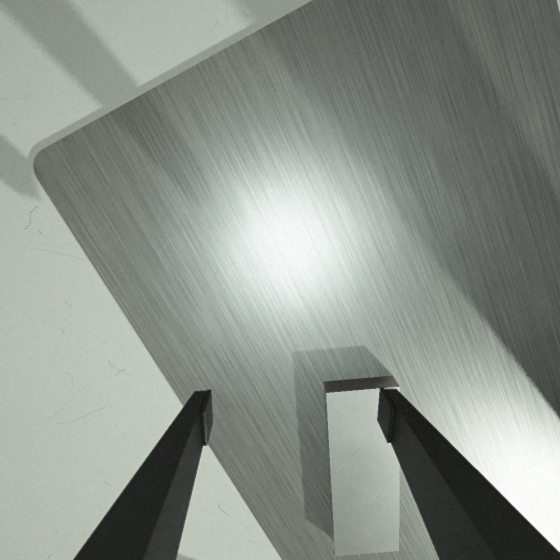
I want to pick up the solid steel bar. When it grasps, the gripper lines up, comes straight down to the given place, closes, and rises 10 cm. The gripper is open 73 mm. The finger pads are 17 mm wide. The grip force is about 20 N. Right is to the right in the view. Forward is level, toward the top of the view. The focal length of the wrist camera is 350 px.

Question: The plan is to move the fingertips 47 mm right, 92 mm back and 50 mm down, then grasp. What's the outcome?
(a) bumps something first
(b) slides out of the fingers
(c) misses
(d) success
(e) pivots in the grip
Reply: d

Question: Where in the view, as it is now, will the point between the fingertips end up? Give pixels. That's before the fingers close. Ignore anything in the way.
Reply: [361, 482]
